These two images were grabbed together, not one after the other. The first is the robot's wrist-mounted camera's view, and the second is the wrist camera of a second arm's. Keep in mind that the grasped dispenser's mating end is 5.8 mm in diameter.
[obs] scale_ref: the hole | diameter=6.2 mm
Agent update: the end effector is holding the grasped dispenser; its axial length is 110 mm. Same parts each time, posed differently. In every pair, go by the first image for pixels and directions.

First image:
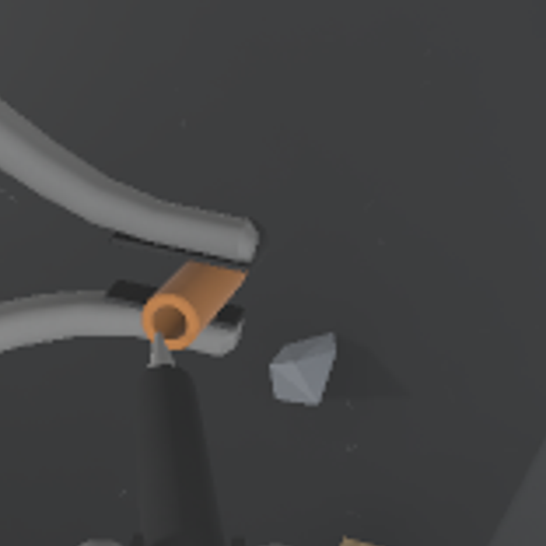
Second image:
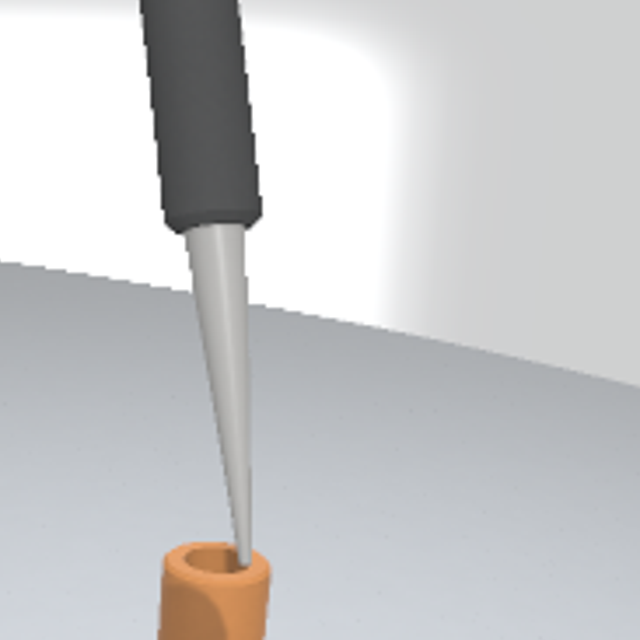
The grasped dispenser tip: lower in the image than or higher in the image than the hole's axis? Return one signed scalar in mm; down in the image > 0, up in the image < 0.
2
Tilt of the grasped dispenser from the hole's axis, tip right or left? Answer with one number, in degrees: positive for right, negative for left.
-19.7
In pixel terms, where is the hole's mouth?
[169, 322]
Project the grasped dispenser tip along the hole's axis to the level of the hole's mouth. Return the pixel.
[158, 333]
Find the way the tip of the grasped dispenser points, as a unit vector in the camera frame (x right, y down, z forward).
[0.03, -0.40, 0.91]
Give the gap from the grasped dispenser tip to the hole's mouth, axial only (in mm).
0 mm

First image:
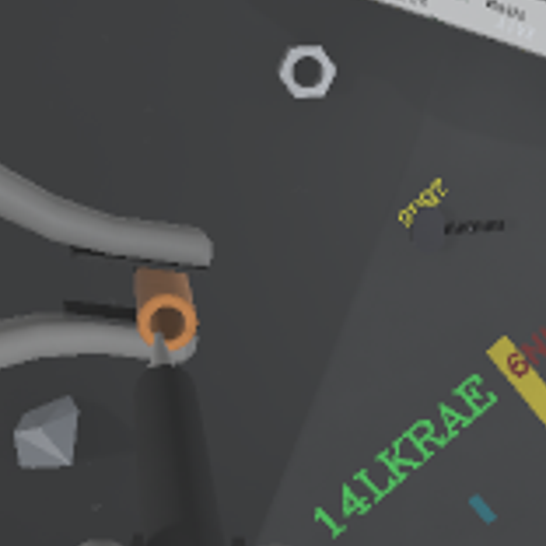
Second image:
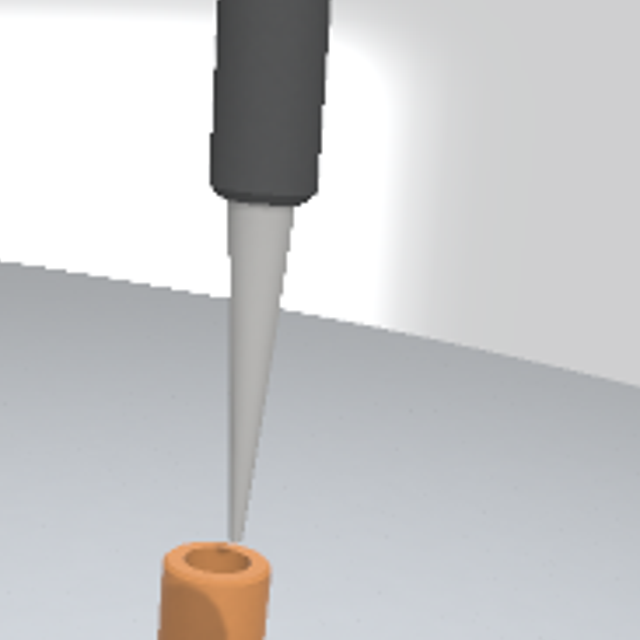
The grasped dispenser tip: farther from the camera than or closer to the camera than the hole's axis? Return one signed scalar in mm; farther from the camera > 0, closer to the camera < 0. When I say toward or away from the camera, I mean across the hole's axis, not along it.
1
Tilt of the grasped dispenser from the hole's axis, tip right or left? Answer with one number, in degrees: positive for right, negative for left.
0.0
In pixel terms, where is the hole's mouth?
[167, 323]
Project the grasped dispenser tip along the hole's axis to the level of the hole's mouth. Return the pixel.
[157, 330]
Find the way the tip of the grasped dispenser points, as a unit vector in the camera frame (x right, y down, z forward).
[0.03, -0.40, 0.91]
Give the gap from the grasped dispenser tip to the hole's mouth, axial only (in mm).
3 mm

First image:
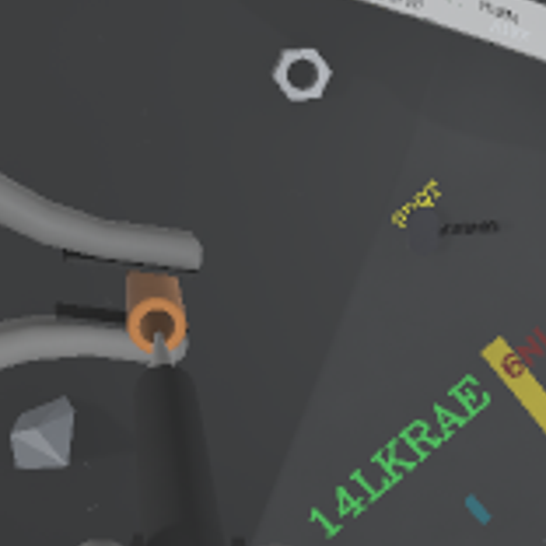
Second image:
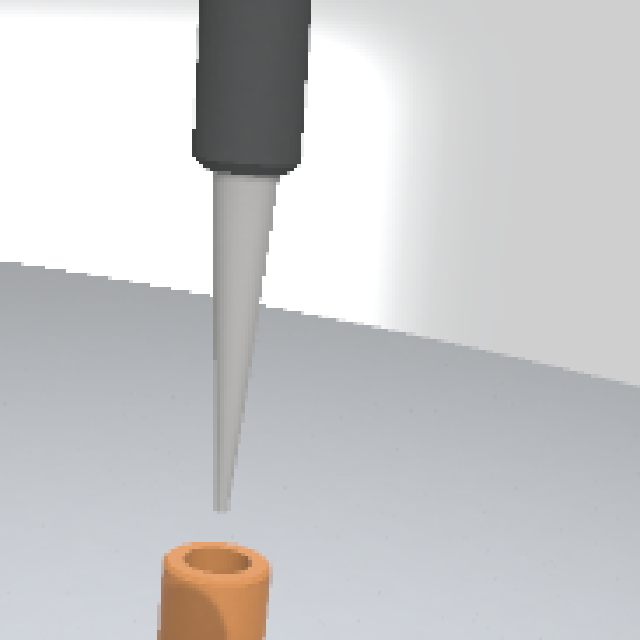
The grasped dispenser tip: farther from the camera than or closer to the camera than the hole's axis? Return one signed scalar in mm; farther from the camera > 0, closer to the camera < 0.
0
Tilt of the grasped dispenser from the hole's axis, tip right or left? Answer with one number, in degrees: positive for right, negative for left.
0.0
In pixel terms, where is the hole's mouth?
[157, 326]
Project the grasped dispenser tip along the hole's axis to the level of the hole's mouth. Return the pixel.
[157, 326]
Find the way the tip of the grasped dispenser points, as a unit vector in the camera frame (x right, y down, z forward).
[0.03, -0.40, 0.91]
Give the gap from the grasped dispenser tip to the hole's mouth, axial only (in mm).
5 mm

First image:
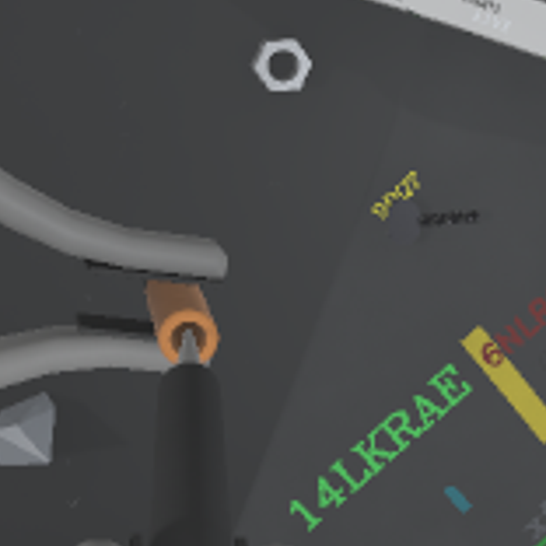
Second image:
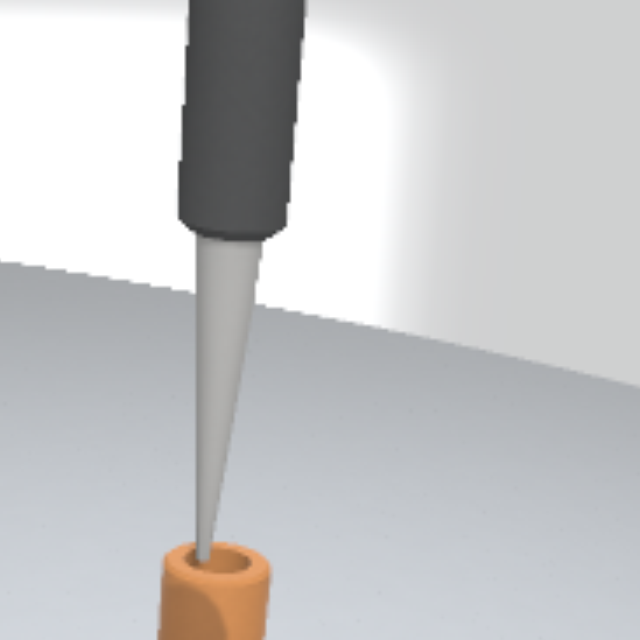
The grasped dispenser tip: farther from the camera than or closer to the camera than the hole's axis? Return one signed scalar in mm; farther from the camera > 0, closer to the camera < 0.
-1
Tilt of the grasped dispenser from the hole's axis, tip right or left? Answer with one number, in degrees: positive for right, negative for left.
5.0
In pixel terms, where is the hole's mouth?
[188, 339]
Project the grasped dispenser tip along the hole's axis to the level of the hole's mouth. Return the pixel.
[188, 331]
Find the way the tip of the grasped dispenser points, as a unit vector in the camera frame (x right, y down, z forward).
[0.08, -0.41, 0.91]
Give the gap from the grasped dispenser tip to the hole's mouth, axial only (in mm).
0 mm

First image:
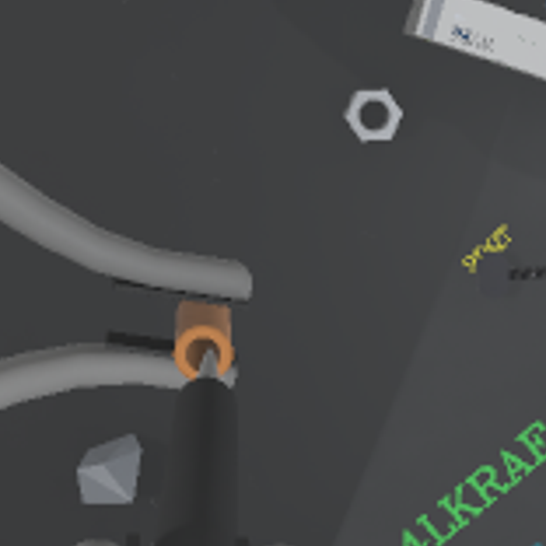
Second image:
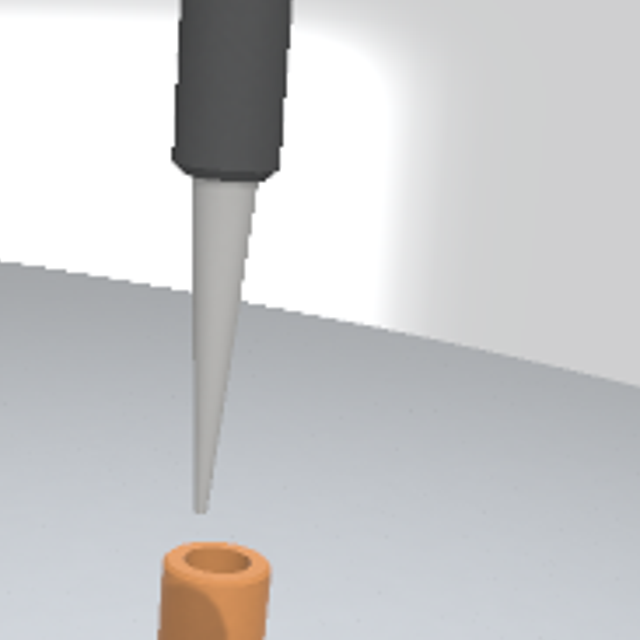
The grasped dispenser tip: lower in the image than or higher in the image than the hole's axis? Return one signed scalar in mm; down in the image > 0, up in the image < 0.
-2
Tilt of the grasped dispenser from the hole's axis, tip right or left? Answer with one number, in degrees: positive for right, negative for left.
1.2
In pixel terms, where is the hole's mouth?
[203, 354]
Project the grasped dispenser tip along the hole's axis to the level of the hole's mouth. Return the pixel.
[209, 345]
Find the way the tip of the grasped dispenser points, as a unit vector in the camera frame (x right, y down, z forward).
[0.12, -0.37, 0.92]
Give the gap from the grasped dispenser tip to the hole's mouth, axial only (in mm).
4 mm
